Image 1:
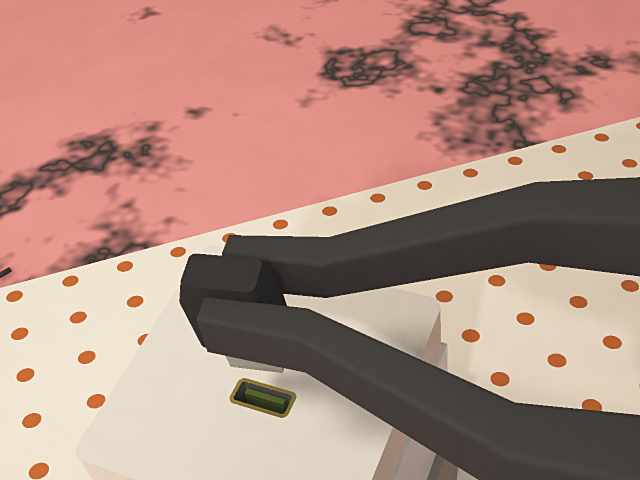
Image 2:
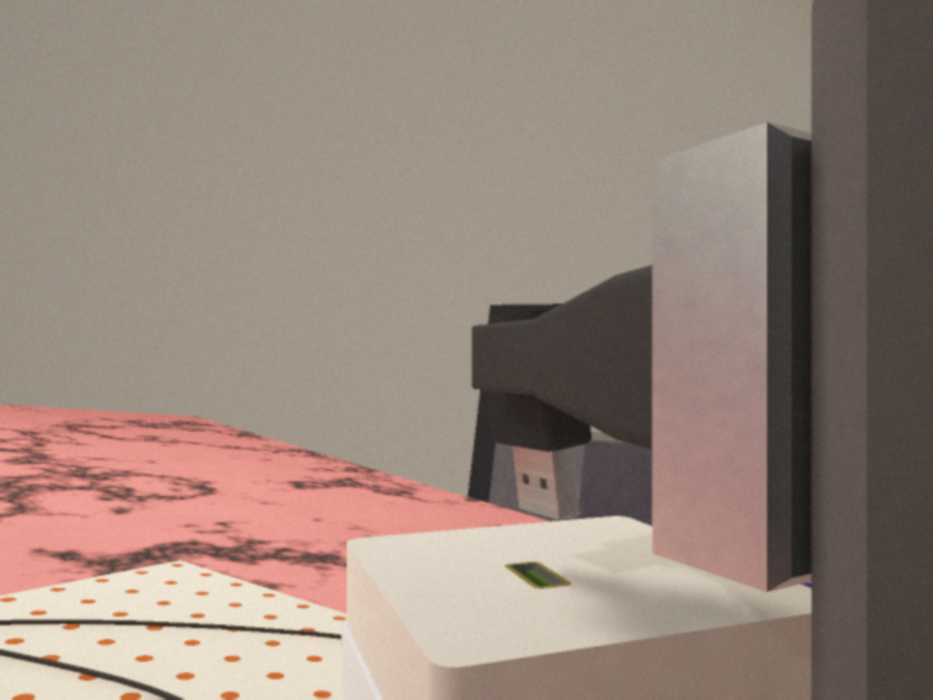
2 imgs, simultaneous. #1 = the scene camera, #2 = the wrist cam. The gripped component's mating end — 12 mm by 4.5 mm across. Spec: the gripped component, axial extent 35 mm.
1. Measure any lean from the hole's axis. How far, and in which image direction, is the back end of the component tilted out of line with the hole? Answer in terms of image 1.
4.1° to the left
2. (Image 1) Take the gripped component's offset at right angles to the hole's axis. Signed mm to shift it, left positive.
1 mm
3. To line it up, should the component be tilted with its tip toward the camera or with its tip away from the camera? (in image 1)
Tilt it 5.8° with its tip toward the camera.
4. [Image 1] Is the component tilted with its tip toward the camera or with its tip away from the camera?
It's tilted 5.8° with its tip away from the camera.
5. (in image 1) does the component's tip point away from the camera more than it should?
yes
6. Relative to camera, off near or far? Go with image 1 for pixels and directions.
Far
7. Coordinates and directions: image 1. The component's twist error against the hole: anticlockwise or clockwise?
The twist error is anticlockwise.
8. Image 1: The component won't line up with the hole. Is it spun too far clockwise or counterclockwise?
It's spun 9.8° too far counterclockwise.
